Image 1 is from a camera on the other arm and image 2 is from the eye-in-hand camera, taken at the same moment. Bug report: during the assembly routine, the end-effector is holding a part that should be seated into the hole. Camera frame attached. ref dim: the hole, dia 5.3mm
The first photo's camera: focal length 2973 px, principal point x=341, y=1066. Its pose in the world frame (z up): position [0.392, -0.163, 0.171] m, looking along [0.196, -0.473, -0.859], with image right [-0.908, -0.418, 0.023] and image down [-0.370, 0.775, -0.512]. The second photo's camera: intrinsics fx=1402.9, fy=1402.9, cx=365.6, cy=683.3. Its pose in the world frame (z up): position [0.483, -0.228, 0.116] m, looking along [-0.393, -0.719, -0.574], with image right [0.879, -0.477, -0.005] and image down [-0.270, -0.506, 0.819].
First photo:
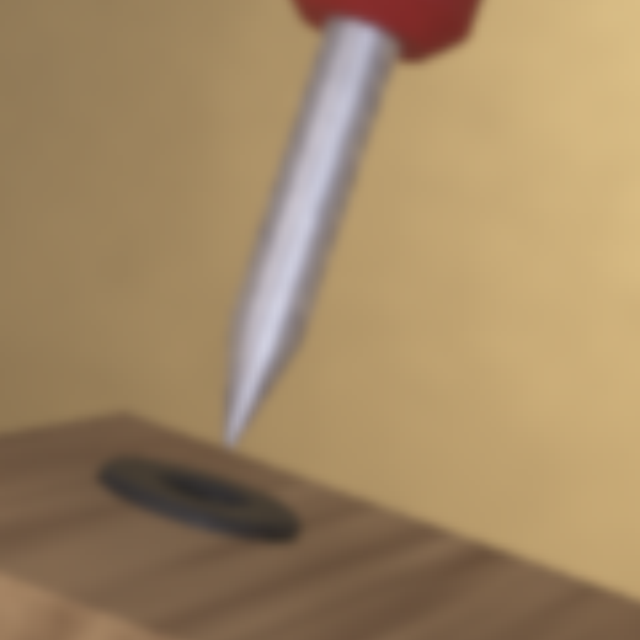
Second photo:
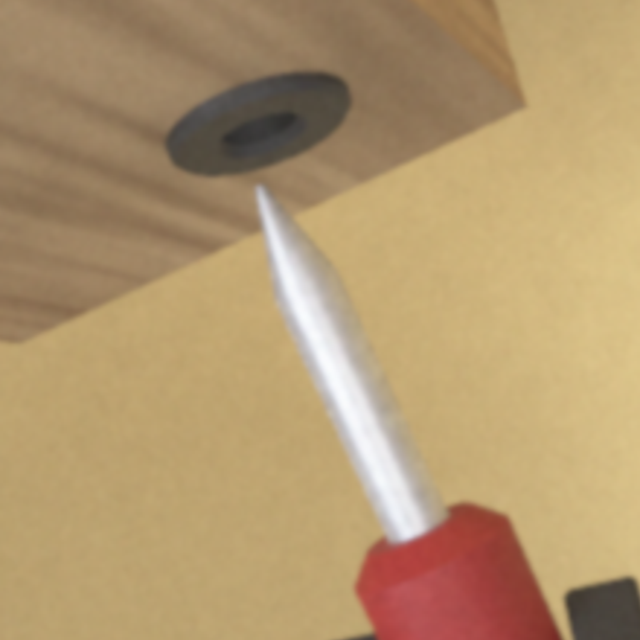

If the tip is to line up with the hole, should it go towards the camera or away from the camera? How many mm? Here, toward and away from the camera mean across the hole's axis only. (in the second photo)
0 mm
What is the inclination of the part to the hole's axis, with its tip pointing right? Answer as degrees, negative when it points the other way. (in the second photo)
-8
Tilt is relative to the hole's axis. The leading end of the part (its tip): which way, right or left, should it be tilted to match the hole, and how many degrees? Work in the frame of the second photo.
Right, 8°
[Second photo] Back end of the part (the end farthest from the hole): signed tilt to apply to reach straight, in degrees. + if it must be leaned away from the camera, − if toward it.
-14°
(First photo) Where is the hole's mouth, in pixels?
x=203, y=489
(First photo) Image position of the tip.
x=228, y=445
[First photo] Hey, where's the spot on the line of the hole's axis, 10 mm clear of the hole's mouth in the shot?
x=247, y=332
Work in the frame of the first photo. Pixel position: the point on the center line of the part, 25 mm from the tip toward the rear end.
x=358, y=48
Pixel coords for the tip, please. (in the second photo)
x=259, y=186
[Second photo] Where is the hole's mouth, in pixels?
x=262, y=135
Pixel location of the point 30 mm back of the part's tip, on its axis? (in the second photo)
x=443, y=579
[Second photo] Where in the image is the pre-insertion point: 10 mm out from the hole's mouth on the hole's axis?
x=307, y=277
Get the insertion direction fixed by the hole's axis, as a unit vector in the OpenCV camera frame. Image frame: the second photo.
[-0.30, -0.95, -0.02]
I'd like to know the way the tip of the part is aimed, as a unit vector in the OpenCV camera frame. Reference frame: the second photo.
[-0.43, -0.87, -0.25]
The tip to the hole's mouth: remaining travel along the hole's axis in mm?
3 mm
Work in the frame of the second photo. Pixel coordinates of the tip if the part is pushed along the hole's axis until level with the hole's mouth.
x=245, y=139
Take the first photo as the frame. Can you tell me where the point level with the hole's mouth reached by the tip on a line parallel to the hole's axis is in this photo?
x=213, y=496
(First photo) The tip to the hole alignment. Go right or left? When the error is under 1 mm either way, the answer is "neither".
neither
